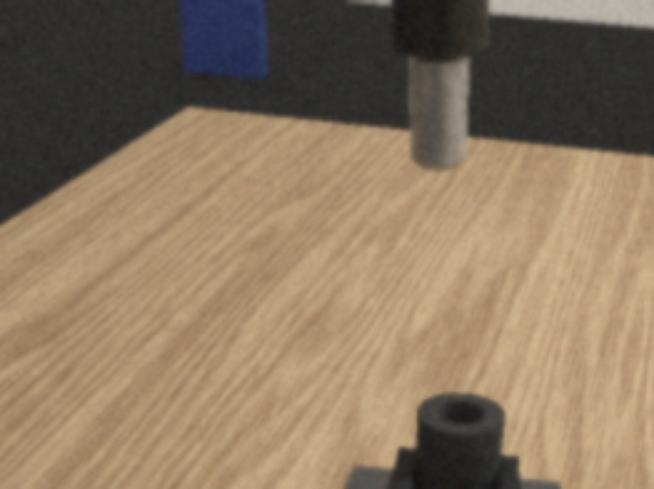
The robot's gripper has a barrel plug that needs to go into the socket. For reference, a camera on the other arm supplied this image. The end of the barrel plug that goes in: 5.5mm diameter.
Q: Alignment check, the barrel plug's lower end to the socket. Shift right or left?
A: Right
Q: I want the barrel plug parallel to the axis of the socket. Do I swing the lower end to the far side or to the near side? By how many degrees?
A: Near side, 4°
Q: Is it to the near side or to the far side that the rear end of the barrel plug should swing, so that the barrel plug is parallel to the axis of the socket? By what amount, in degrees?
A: Far side, 4°
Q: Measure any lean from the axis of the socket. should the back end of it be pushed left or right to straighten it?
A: right
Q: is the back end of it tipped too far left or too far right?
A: left
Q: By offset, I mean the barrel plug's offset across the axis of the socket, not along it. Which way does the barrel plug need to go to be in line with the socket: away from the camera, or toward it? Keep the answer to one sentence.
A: It needs to go away from the camera.
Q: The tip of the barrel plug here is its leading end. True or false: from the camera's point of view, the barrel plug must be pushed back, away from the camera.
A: True
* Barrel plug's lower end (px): [437, 164]
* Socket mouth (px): [461, 413]
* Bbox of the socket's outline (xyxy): [437, 401, 485, 425]
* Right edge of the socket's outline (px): [486, 414]
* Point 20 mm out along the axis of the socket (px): [475, 248]
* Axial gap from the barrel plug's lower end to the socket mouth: 29.8 mm
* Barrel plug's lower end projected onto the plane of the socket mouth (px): [421, 428]
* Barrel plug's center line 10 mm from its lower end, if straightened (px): [444, 54]
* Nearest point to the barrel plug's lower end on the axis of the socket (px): [483, 154]
